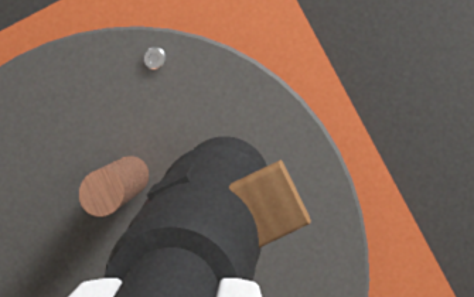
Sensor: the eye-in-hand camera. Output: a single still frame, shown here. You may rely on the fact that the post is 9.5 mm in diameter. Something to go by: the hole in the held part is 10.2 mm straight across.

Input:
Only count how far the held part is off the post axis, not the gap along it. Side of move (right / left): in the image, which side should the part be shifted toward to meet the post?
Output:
Left
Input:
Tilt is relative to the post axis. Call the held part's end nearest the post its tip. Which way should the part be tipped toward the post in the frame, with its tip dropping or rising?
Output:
dropping
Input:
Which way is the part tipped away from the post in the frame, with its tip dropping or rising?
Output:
rising
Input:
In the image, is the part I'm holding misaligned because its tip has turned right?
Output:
Yes
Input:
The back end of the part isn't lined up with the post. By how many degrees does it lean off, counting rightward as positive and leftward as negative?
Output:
-2°
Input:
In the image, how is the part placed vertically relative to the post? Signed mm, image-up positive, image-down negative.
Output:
+3.3 mm
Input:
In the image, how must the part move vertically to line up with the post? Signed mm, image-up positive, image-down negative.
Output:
-3.3 mm
